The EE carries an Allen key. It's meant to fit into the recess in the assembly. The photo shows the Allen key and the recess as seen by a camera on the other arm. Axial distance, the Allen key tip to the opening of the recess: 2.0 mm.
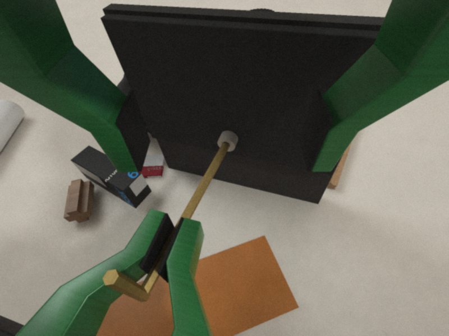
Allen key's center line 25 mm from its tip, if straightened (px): [209, 181]
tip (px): [225, 145]
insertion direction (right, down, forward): [0.32, -0.76, 0.56]
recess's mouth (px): [226, 145]
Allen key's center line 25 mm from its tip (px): [206, 180]
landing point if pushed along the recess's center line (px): [226, 142]
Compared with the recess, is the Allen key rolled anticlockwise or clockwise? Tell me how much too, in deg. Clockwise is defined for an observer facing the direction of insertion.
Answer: Can't tell exactly from this view: probably between 31.0° clockwise and 16.0° anticlockwise. A closer look or another angle would help.
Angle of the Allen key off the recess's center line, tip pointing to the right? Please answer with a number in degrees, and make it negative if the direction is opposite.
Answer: 3.8
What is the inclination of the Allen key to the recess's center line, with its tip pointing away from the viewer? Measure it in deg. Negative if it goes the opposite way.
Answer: -1.4
